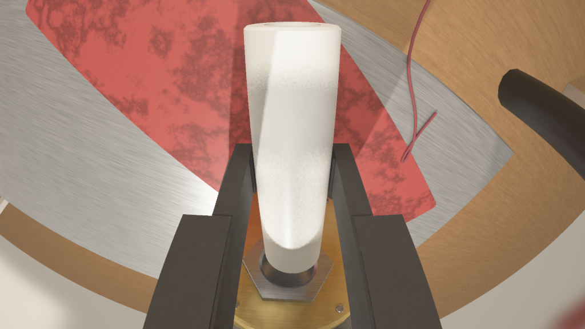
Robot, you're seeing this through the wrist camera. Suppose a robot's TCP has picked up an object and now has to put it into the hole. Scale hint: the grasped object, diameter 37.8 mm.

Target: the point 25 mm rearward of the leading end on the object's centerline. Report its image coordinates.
(292, 227)

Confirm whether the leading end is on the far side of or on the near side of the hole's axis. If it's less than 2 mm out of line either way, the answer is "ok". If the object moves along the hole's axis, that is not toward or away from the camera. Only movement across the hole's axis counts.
far side

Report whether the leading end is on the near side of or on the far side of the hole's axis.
far side

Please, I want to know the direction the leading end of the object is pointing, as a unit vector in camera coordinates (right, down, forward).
[0.00, 0.81, 0.58]

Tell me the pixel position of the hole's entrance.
(288, 262)

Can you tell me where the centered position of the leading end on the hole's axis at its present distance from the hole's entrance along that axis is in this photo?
(290, 253)

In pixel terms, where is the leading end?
(292, 250)

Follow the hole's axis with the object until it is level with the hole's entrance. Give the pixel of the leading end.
(290, 259)

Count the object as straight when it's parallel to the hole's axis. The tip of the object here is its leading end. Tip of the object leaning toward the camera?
Yes

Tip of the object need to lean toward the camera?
No

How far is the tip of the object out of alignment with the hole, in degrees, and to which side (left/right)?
6.8 degrees, right

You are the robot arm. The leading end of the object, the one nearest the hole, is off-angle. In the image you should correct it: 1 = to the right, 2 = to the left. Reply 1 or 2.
2

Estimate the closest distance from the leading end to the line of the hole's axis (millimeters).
2.9
